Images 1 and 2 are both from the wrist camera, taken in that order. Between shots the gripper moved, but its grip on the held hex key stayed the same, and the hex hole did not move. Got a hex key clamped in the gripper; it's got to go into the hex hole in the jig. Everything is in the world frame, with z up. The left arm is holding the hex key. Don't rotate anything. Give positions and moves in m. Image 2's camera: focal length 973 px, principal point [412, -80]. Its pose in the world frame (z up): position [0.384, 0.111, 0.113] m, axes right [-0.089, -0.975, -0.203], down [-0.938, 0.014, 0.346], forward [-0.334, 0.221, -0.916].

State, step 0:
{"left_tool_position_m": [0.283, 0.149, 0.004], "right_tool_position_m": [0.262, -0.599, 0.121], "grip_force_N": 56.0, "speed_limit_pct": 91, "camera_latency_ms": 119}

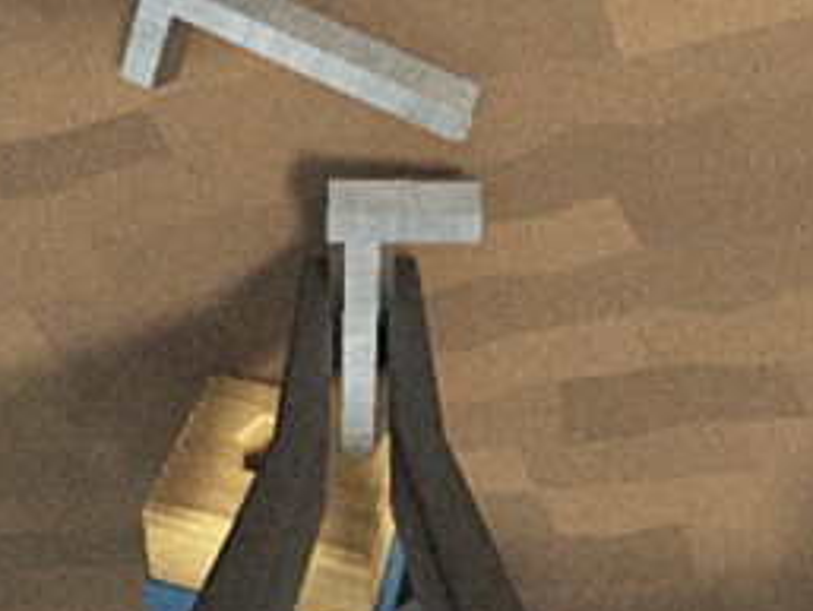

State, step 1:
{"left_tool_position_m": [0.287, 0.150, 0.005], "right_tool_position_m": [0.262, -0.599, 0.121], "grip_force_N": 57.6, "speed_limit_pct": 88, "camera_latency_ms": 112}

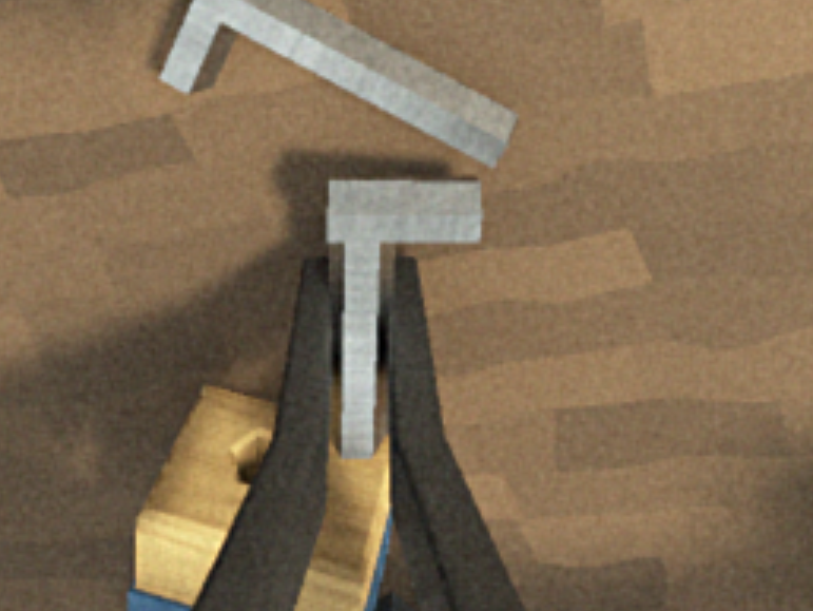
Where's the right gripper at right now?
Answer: [0.262, -0.599, 0.121]

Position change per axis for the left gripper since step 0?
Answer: [0.004, 0.001, 0.001]
